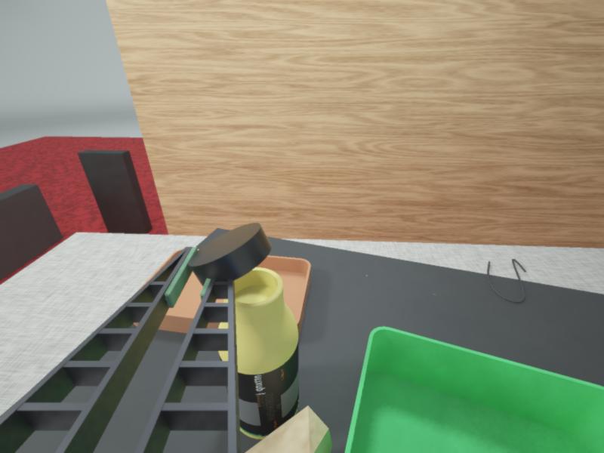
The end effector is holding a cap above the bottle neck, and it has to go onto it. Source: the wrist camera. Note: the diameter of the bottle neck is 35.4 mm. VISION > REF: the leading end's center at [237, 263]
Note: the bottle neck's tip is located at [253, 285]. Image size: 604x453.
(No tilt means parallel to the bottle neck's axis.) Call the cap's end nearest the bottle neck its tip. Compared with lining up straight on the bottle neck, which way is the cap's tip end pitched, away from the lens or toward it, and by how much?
Toward the lens, 15°

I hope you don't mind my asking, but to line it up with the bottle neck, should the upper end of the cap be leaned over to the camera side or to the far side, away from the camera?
Camera side

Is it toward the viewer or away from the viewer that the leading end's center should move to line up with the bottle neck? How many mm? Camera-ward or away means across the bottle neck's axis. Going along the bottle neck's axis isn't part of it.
Away, 9.8 mm

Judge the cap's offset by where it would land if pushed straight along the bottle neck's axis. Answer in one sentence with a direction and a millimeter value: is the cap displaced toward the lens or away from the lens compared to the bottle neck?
It is displaced 9.8 mm toward the lens.

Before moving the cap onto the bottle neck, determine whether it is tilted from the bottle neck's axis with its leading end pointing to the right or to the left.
Right

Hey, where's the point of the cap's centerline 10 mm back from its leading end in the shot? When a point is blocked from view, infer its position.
[227, 247]

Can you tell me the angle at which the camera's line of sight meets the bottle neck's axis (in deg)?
49°

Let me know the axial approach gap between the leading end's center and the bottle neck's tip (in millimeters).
24.5 mm

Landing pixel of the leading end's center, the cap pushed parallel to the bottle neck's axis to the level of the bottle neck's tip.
[242, 299]

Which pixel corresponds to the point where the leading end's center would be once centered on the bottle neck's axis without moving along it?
[249, 251]

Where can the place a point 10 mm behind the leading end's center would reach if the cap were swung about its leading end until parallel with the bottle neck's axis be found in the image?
[234, 247]
